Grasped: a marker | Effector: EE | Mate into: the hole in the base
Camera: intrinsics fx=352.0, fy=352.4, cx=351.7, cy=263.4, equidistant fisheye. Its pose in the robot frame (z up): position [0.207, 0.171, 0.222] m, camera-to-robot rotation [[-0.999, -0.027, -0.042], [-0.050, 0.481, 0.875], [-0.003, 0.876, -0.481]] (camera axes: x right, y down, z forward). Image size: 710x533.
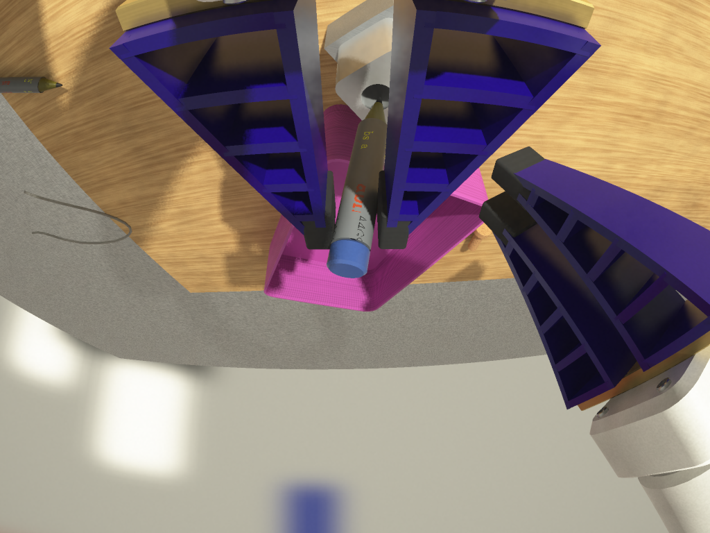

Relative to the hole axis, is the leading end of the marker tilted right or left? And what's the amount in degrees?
10° right
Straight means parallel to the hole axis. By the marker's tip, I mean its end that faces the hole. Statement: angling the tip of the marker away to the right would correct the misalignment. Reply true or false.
false
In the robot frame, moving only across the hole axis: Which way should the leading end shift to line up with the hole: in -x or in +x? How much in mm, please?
0.9 mm +x
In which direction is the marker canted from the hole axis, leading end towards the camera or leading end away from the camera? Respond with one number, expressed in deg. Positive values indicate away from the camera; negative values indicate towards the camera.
-4
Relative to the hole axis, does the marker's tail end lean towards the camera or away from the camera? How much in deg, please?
4° away
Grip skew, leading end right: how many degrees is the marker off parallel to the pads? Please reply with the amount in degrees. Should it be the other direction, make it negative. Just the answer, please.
10
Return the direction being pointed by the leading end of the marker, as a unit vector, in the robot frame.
[-0.16, -0.09, -0.98]
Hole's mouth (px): (377, 97)
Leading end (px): (379, 98)
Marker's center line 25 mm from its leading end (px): (372, 133)
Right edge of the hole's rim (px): (394, 96)
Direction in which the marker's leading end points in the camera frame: [0.17, -0.90, 0.40]
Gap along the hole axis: 1.2 mm
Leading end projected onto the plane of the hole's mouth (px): (379, 96)
